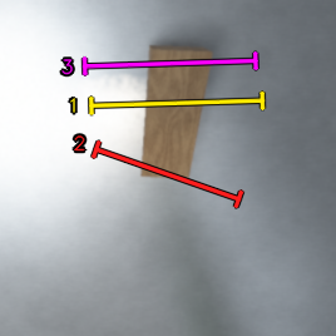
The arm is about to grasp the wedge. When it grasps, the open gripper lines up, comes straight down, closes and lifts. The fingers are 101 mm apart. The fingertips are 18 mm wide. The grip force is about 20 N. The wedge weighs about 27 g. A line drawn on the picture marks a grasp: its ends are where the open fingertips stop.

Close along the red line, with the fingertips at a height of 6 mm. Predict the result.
It slips out of the fingers as they lift.
